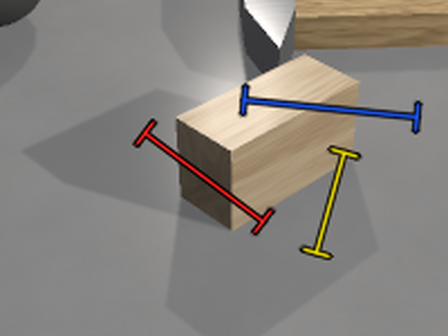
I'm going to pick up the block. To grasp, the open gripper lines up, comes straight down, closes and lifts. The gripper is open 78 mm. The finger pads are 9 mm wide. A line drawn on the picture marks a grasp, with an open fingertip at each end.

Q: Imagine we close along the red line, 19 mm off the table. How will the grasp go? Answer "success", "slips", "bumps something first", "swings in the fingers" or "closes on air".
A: success
